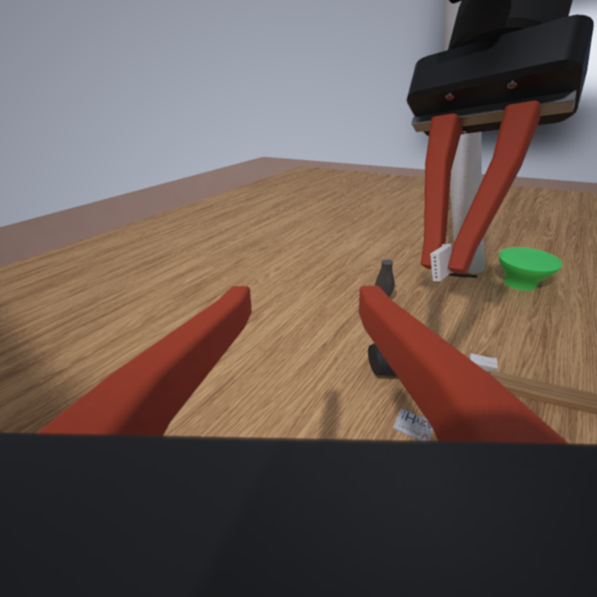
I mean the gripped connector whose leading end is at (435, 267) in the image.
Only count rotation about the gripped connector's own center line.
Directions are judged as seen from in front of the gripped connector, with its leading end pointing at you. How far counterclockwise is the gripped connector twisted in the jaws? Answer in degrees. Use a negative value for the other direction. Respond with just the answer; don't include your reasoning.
10
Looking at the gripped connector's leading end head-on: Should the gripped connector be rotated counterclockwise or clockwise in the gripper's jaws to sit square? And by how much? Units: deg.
10° clockwise
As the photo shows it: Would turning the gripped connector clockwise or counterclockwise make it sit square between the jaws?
Clockwise
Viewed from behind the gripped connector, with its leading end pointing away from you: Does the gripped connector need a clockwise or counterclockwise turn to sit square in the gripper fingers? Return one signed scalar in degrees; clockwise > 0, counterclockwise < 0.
-10
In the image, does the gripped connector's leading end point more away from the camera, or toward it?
Toward
